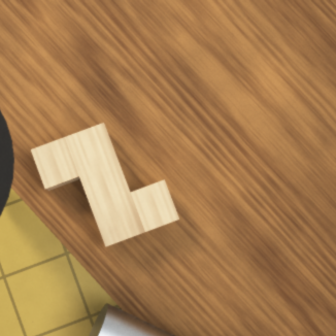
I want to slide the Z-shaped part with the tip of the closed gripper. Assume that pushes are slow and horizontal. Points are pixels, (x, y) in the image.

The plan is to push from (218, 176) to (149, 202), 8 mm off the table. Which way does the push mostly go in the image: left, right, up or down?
left

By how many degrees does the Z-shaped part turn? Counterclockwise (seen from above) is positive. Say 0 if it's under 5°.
-7
